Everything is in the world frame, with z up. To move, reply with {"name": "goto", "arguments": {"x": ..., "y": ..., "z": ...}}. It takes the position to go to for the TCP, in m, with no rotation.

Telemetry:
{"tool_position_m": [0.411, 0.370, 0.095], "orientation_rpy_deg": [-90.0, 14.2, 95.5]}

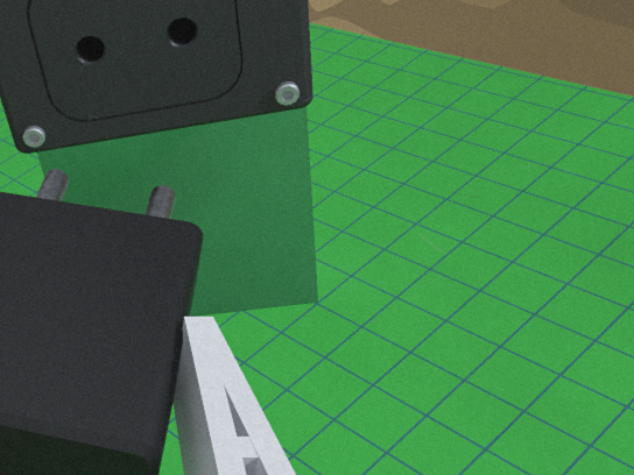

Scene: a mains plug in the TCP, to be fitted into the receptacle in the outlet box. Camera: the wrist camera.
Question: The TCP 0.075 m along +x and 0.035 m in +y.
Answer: {"name": "goto", "arguments": {"x": 0.486, "y": 0.405, "z": 0.095}}
